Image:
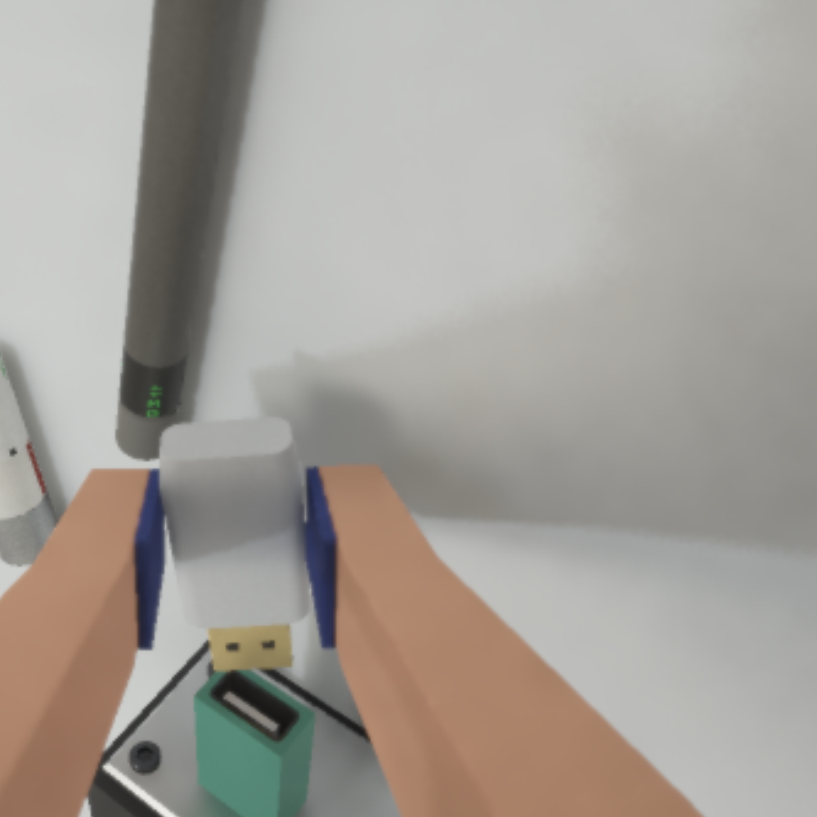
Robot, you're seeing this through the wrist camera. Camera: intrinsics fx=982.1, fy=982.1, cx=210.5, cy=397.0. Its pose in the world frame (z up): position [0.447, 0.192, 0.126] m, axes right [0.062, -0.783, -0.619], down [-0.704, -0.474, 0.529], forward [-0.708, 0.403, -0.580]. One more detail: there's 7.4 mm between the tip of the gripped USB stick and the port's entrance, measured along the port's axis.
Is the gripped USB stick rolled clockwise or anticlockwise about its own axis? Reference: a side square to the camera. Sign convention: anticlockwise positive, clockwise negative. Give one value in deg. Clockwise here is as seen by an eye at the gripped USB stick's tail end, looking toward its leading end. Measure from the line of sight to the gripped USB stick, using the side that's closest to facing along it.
-5
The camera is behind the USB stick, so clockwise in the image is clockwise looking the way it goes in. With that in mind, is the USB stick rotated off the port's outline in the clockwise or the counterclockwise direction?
It's rotated off in the counterclockwise direction.
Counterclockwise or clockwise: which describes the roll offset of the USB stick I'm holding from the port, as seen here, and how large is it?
Counterclockwise, 38°.
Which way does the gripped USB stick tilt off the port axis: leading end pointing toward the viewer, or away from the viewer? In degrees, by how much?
Toward, 4 deg
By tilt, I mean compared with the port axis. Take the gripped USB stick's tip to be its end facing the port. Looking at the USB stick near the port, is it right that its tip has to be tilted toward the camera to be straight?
No
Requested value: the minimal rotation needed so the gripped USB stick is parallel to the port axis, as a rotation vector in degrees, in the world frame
[0, 0, -7]
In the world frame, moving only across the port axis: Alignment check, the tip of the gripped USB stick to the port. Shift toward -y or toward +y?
-y
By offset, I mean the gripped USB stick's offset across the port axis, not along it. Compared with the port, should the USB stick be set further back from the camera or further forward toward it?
Further forward
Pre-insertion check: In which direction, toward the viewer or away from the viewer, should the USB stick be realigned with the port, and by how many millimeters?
Toward the viewer, 3.5 mm
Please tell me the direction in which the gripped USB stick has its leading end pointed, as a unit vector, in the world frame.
[-0.98, -0.21, 0.00]
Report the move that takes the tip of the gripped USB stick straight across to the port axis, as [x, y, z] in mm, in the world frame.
[0.2, -2.3, 2.7]
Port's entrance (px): [254, 704]
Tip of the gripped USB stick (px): [253, 657]
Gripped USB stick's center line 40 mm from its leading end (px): [228, 461]
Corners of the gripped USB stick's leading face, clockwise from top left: [214, 648], [291, 643], [293, 667], [214, 672]
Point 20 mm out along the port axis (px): [256, 628]
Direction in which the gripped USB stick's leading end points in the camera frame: [0.11, 0.79, 0.61]
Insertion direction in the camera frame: [0.02, 0.75, 0.66]
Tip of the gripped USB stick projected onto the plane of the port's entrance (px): [252, 684]
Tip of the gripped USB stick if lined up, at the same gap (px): [254, 678]
